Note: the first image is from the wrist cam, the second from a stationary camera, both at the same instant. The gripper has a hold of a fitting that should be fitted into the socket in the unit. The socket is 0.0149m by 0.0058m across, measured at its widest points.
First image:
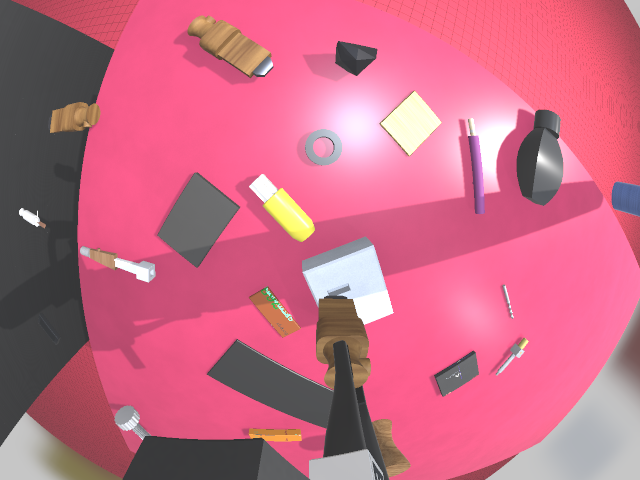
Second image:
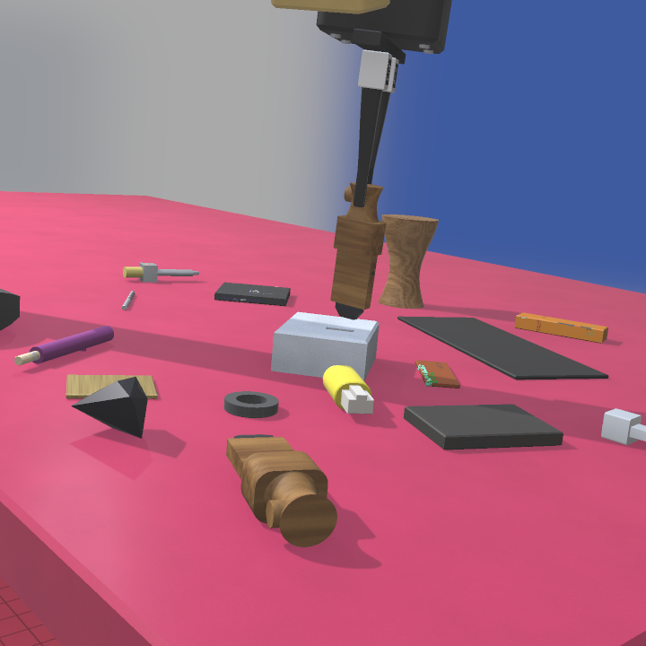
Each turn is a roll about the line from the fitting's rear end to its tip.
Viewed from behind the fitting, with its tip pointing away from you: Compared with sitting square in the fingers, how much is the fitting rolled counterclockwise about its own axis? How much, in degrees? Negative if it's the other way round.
-22

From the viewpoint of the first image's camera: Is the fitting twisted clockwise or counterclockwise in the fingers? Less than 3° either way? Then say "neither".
Clockwise

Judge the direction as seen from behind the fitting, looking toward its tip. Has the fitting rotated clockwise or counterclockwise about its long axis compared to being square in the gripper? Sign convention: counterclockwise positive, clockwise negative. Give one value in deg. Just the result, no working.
-22
